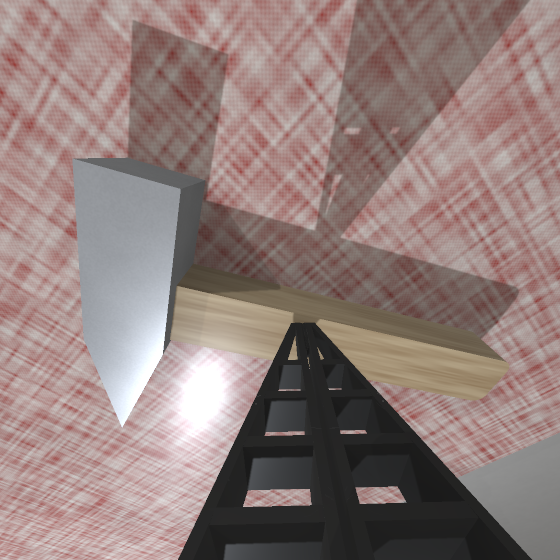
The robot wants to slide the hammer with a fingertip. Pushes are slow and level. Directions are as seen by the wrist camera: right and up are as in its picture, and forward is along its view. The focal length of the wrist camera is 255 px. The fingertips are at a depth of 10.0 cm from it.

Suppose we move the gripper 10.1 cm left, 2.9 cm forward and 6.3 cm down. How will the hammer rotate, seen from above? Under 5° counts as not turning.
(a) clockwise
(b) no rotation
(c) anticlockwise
b
